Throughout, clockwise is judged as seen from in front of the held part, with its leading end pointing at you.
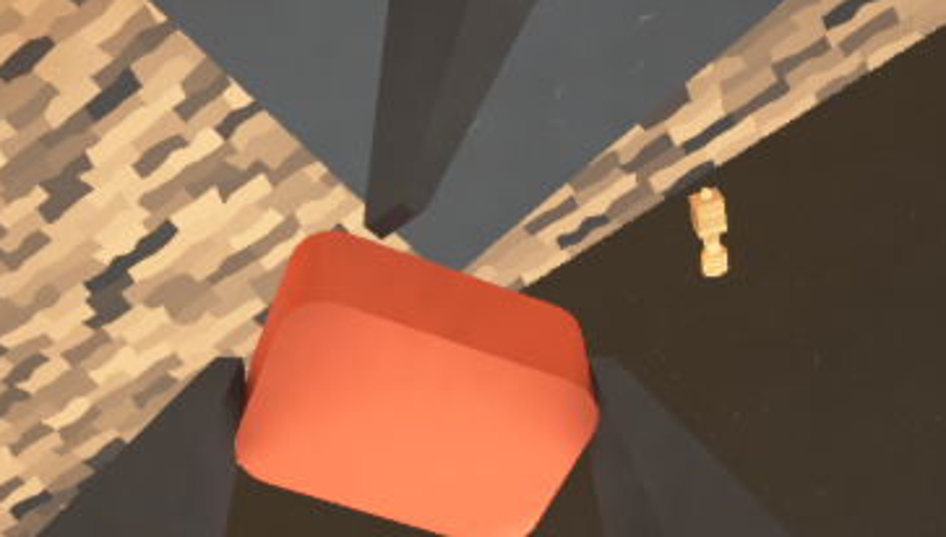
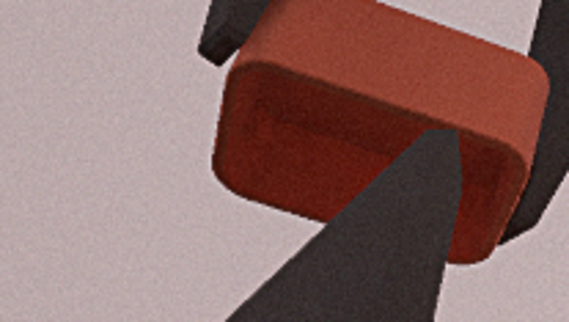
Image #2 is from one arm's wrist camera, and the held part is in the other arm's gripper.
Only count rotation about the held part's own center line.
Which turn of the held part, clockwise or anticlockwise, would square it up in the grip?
clockwise
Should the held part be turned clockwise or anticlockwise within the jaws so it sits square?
clockwise
